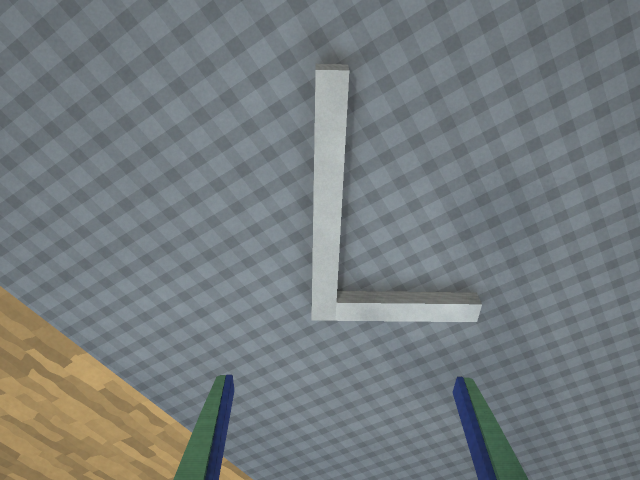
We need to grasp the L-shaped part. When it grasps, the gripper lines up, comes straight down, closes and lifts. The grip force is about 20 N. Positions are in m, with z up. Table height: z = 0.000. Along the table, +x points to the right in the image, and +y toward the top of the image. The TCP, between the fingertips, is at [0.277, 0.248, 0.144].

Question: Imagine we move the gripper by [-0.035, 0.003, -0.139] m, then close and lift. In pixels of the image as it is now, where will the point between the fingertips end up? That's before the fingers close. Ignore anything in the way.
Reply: [264, 164]

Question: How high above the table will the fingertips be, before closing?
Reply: 0.005 m

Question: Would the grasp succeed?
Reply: No

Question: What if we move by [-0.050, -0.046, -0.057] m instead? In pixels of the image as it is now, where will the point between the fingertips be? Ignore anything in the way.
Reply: [221, 346]

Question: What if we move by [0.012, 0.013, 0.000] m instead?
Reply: [392, 350]

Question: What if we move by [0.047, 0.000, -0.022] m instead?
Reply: [486, 326]

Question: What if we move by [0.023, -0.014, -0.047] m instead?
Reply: [396, 306]

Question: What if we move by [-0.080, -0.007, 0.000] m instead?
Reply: [67, 400]

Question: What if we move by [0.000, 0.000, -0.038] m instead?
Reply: [338, 294]

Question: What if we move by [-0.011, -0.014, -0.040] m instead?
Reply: [308, 319]
